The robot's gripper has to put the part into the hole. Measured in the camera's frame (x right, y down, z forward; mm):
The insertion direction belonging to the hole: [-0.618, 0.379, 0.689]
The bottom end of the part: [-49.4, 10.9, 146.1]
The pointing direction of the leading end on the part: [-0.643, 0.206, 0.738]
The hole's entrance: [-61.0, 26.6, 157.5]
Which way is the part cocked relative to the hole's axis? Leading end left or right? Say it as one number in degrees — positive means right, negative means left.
-3
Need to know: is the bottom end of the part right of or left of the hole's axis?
Left
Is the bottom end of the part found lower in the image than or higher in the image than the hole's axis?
Higher
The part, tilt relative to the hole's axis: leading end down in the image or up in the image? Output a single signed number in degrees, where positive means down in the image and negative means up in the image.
-10
